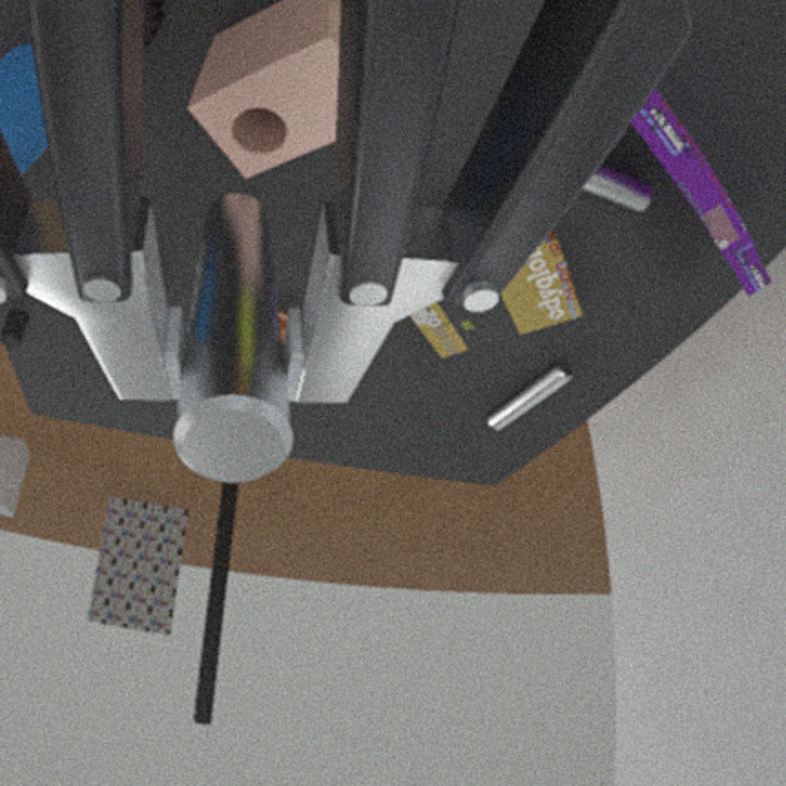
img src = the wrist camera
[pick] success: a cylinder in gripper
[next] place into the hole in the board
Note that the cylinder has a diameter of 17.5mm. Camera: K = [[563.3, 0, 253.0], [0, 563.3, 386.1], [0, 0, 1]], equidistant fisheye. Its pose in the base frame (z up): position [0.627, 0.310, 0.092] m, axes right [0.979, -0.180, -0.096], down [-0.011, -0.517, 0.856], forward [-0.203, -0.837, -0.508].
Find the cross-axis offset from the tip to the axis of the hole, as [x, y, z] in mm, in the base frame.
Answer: [1.5, -2.7, 0.0]
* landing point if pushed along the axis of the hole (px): (253, 125)

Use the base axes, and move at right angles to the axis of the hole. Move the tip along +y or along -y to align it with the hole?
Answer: -y

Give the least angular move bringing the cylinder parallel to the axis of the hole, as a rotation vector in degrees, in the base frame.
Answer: [20, -10, 0]

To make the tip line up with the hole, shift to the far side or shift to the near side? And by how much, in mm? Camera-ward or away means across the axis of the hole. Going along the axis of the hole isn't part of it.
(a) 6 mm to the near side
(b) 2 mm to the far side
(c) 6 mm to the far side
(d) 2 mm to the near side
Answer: b
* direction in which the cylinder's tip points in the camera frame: [-0.02, -0.61, 0.79]
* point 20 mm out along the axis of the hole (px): (253, 165)
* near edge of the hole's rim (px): (263, 108)

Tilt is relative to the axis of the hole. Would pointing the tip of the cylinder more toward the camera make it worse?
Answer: No

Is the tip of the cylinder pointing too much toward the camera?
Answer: No
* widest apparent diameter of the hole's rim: 56 px
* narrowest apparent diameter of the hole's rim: 45 px
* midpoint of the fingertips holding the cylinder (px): (234, 377)
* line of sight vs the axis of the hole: 34°
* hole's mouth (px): (259, 131)
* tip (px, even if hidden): (236, 221)
